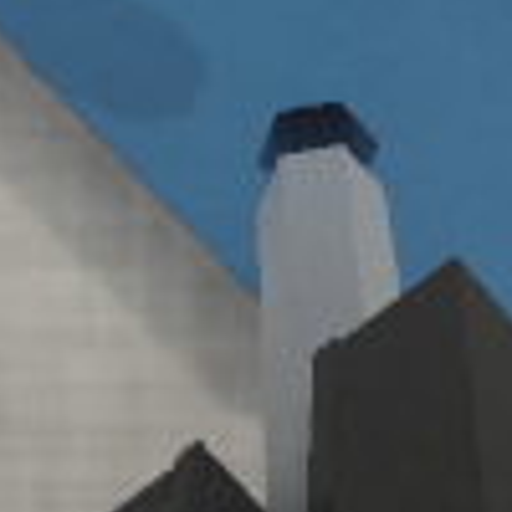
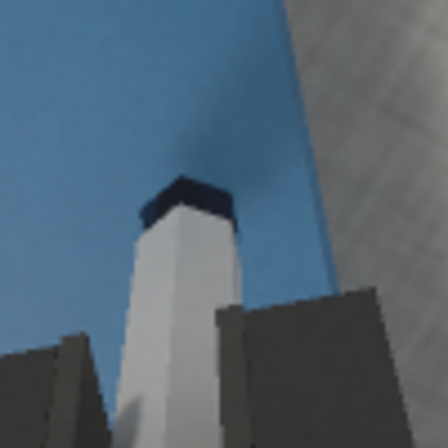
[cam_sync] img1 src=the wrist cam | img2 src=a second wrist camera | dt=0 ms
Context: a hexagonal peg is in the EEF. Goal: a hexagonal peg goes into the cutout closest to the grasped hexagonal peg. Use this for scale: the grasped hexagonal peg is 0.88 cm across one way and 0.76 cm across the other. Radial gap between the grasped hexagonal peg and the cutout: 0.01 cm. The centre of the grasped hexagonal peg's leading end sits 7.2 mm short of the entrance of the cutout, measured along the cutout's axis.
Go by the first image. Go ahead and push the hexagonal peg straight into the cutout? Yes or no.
Yes. It's lined up and straight, so slide it straight in.

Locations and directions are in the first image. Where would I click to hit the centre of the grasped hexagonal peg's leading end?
(320, 199)

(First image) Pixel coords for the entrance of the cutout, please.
(317, 155)

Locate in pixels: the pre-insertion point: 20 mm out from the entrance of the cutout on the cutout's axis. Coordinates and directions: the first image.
(329, 289)

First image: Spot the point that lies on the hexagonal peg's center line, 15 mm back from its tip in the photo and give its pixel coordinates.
(330, 306)

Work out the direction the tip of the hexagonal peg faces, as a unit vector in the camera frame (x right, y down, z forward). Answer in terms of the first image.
[-0.06, -0.35, 0.94]

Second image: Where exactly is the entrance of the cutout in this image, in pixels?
(190, 226)

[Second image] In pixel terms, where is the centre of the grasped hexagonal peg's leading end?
(189, 255)

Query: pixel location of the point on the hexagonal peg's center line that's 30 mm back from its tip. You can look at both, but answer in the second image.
(183, 417)

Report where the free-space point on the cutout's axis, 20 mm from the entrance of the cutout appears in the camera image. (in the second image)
(187, 315)

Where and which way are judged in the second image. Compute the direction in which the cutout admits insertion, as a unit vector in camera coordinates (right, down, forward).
[0.02, -0.19, 0.98]

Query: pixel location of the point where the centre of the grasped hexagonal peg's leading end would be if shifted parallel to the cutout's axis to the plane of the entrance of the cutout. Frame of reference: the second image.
(190, 226)

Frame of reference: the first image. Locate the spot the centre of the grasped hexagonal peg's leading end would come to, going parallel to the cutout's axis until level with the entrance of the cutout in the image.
(316, 155)
